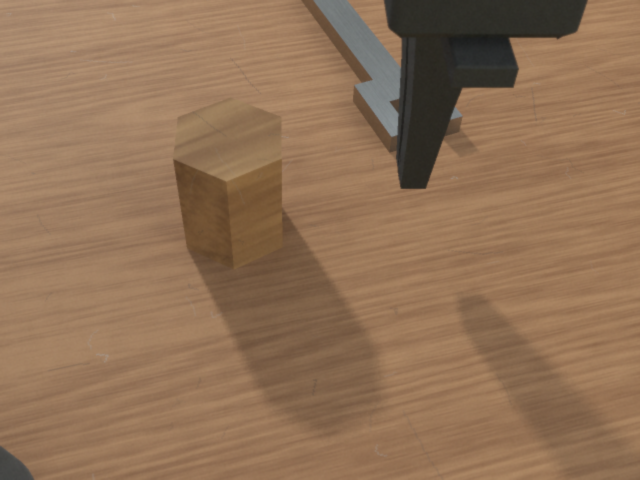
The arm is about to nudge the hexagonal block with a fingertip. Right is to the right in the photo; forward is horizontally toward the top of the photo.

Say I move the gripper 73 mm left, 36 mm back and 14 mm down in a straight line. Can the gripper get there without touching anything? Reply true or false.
false
